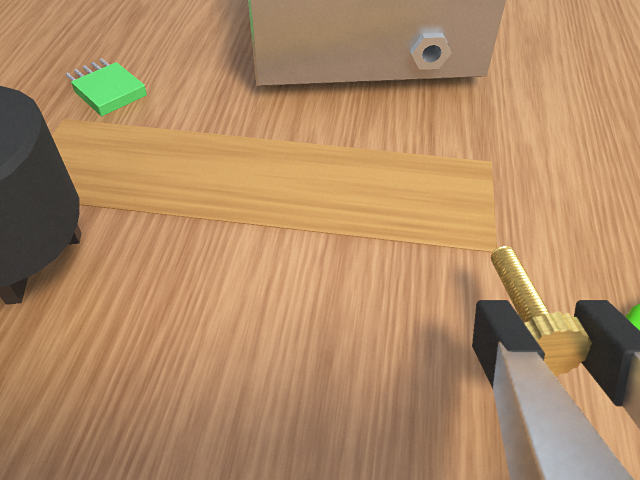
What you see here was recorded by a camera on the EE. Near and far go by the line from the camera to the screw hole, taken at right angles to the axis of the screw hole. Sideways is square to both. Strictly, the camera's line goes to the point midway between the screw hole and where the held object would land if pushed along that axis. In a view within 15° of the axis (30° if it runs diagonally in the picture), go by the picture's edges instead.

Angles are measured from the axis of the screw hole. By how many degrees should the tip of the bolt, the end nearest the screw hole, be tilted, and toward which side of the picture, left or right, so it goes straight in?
6.0° to the right
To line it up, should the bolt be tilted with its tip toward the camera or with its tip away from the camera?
Tilt it 10.4° with its tip toward the camera.
